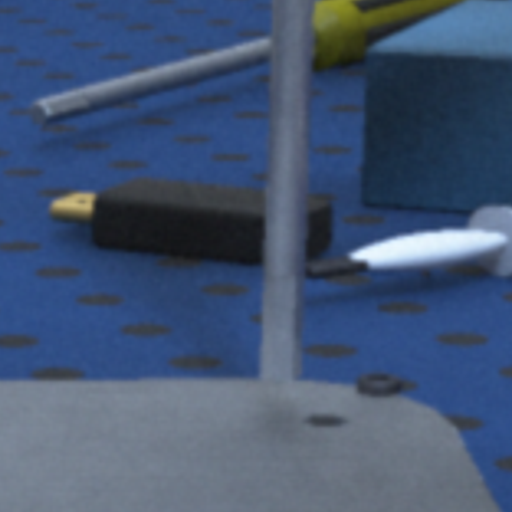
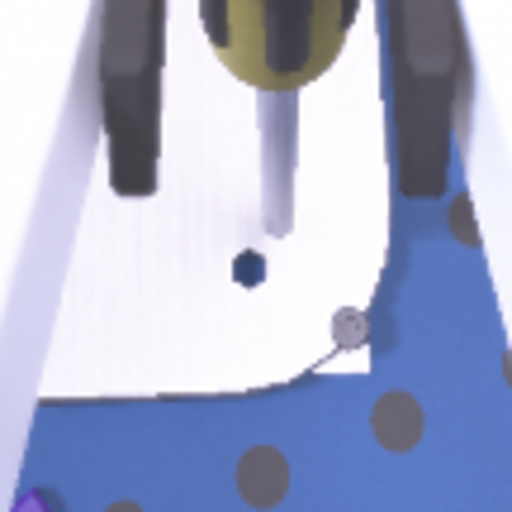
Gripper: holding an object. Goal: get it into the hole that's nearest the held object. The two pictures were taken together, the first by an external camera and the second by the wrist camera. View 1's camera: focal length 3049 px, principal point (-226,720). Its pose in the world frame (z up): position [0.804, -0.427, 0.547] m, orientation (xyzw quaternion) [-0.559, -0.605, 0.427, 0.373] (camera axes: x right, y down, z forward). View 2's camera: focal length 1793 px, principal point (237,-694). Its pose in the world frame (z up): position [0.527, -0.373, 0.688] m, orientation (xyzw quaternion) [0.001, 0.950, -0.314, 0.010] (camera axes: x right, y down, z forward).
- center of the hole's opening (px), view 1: (325,420)
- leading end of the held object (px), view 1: (280,378)
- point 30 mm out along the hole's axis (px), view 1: (338,90)
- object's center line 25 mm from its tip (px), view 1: (290,105)
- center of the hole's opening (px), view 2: (249,269)
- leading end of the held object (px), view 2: (278,222)
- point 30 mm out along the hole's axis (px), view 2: (245,215)
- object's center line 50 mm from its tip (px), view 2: (277,111)
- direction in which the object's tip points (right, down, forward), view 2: [0.02, 0.60, 0.80]
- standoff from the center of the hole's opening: 3.2 mm
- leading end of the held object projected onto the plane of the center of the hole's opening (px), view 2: (278,228)
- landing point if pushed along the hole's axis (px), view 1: (279,411)

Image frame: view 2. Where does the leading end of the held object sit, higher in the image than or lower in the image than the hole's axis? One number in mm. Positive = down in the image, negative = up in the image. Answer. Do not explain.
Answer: -4.0

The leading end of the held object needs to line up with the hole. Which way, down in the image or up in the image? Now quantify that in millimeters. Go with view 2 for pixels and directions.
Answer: down, 4.0 mm

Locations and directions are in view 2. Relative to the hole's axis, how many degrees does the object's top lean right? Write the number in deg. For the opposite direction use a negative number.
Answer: 0

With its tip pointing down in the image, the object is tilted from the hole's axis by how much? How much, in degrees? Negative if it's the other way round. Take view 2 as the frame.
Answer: 0

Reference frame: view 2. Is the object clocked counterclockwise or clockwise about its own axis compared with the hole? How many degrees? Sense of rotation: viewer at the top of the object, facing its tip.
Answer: Can't tell exactly from this view: somewhere between 22 deg clockwise and 11 deg counterclockwise. A closer look or another angle would help.

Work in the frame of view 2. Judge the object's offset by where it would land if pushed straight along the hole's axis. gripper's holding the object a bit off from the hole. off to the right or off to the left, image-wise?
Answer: to the right
